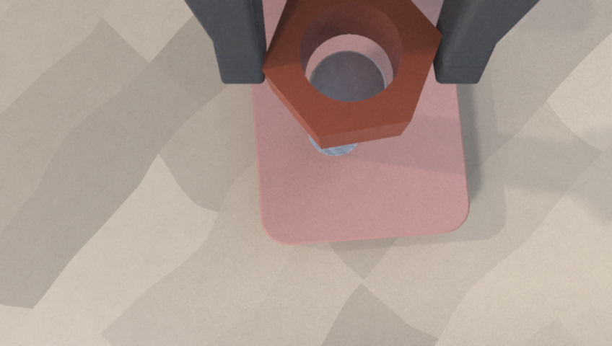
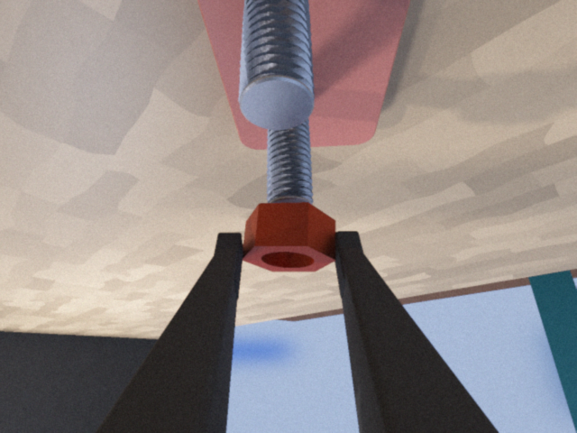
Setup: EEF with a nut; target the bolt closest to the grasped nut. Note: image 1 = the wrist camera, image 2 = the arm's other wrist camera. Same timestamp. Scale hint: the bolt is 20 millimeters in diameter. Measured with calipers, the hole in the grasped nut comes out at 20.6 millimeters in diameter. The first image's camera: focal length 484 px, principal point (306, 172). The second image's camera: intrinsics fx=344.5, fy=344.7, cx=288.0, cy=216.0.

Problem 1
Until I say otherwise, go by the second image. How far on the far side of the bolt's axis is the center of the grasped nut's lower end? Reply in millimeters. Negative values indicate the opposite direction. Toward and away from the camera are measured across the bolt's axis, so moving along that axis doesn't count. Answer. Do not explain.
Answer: -1.1

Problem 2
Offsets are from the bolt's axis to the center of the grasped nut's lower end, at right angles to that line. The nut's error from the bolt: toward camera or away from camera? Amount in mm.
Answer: Toward camera, 1.1 mm.

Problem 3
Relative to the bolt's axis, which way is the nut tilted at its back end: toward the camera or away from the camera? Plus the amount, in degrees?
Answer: 0 deg

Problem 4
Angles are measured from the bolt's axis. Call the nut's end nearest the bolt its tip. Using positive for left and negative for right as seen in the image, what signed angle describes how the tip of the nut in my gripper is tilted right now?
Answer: -4°

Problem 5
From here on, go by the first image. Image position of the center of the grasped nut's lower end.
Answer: (348, 76)

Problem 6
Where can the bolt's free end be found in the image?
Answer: (347, 87)

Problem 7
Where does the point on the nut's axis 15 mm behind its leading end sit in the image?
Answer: (350, 54)

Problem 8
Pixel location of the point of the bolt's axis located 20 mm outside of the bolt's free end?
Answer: (356, 61)

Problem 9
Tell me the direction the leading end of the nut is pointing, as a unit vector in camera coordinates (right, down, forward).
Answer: [0.07, 0.10, 0.99]

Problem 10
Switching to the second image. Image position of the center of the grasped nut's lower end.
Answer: (289, 220)

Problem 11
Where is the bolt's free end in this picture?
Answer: (290, 209)

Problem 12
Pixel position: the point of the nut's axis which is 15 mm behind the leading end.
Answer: (287, 255)

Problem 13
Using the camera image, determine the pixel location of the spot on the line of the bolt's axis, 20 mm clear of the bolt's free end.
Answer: (291, 255)

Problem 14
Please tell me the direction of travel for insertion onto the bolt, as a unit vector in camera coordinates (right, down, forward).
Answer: [-0.02, -0.91, 0.41]

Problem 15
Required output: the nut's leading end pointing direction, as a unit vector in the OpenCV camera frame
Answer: [0.05, -0.91, 0.42]

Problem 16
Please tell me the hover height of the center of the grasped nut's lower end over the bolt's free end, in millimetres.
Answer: 5.6 mm

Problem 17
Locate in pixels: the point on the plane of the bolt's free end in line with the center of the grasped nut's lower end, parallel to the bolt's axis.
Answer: (289, 208)

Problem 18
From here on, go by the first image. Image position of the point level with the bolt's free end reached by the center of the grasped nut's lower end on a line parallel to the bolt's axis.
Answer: (346, 83)

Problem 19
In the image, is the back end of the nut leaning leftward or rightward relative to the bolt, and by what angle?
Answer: Leftward, 4°

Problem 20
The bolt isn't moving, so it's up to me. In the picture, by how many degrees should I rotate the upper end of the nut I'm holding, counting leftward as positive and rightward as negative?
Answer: -4°
